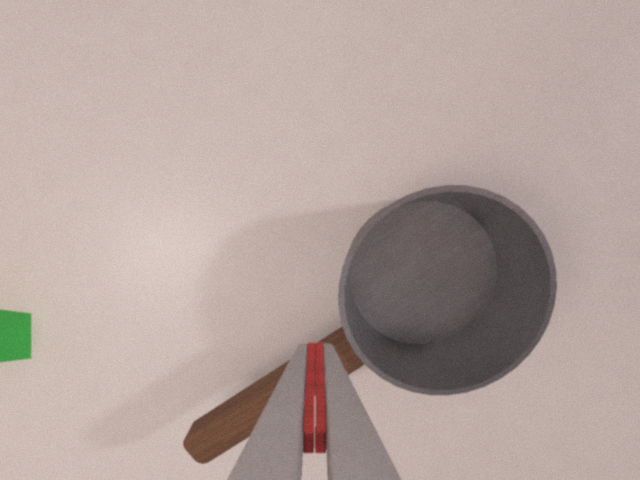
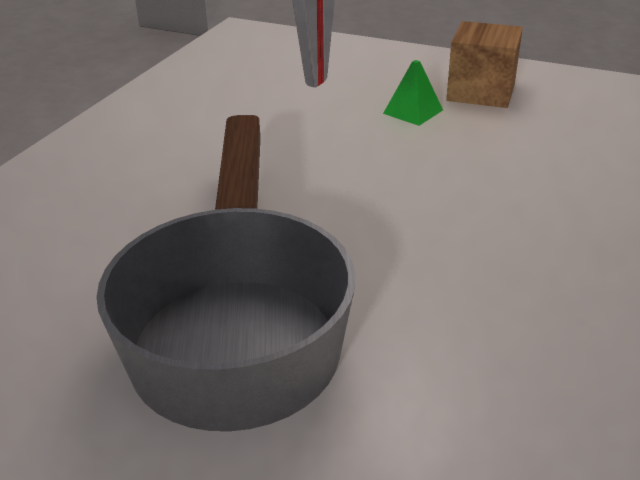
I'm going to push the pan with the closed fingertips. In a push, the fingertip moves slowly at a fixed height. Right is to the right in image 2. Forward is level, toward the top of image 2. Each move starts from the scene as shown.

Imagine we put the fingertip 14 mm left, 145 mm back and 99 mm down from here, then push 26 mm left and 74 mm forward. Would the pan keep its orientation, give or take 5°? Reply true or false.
true

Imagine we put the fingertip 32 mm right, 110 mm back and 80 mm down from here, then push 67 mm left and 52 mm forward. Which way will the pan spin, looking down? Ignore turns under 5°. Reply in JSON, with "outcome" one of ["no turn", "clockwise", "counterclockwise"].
{"outcome": "no turn"}

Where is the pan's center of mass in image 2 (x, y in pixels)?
(233, 310)

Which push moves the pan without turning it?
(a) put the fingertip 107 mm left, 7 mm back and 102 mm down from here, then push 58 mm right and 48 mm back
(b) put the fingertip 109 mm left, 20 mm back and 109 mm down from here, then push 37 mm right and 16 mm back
(b)

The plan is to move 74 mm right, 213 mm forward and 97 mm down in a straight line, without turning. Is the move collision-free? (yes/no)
no

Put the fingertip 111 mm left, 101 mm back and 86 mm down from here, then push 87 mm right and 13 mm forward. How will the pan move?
It slides, and turns counterclockwise by about 40° (seen from above).

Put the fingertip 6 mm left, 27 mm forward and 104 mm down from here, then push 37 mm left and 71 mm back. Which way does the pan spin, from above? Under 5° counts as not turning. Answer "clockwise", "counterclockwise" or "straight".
straight

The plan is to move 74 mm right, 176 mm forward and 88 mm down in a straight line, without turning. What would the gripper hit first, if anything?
Nothing

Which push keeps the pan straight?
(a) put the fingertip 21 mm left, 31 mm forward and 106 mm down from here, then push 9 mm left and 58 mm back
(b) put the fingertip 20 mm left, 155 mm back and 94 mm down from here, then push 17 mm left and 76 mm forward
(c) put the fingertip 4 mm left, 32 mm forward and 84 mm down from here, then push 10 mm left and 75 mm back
(b)

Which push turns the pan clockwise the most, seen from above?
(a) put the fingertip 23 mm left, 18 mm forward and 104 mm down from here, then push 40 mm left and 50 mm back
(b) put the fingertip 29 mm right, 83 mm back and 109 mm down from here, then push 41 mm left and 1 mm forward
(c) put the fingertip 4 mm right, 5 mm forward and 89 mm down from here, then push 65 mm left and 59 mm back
(b)
